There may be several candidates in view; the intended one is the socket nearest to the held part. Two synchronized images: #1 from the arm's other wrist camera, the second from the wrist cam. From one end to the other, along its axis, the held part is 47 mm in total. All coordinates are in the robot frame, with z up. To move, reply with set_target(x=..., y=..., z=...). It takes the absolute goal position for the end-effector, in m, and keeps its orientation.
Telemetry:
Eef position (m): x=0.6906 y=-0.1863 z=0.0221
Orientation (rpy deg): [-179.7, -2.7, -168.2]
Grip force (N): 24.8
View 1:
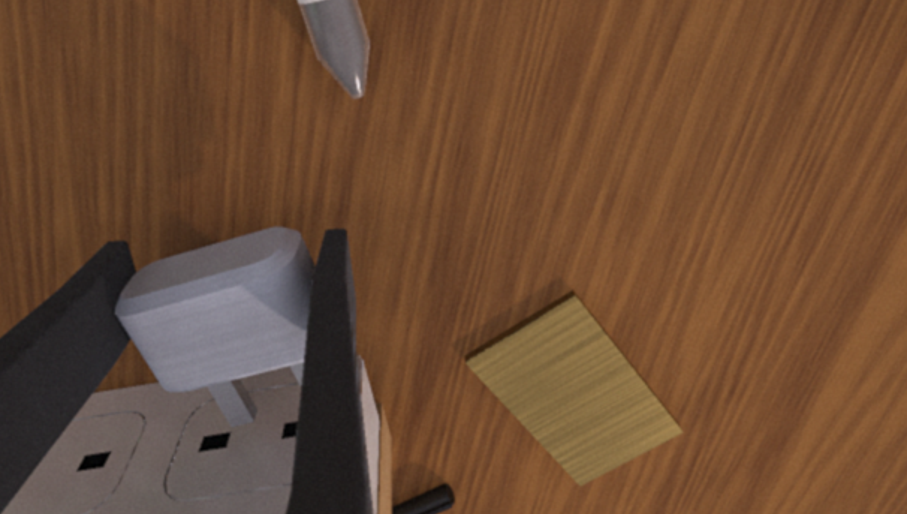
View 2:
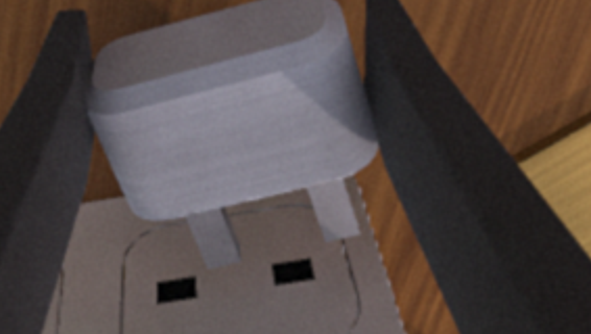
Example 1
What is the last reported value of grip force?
24.8 N
